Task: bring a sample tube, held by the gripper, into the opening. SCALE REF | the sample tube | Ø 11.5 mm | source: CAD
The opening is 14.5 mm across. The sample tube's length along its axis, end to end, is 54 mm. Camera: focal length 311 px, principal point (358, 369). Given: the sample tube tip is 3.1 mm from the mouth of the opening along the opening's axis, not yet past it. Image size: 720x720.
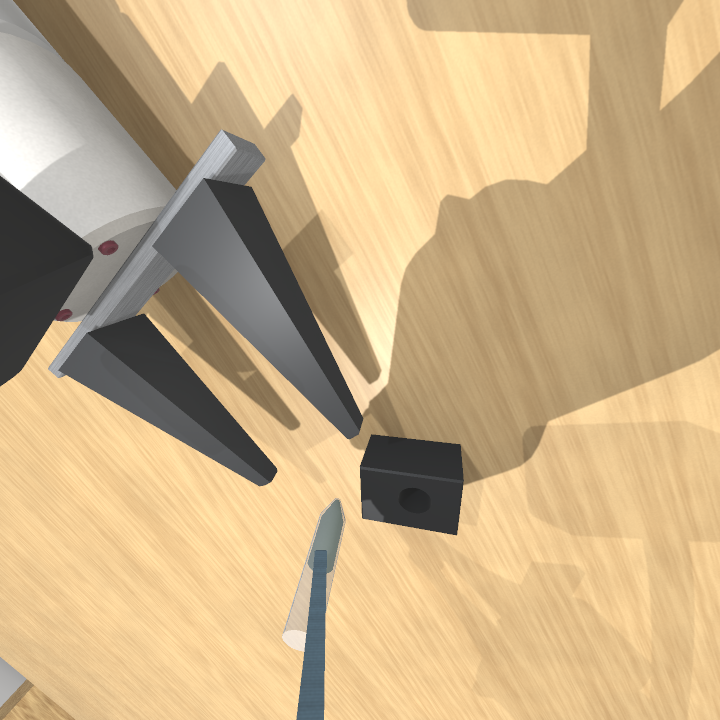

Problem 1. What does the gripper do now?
Tilt the sample tube's back end 6 deg left, pivoting on its leading end. Move the sample tube 33.2 mm right and 10.6 mm towards the camera. Then slide it straight in.
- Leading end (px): (337, 500)
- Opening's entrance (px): (414, 500)
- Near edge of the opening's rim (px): (418, 488)
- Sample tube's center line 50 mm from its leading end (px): (304, 624)
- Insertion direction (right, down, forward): [0.24, -0.38, 0.89]
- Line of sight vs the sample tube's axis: 49 deg
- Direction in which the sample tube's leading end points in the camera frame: [0.15, -0.41, 0.90]
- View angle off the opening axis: 45 deg
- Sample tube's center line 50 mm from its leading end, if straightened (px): (290, 619)
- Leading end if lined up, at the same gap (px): (414, 506)
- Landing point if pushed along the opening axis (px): (339, 495)
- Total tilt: 6 deg
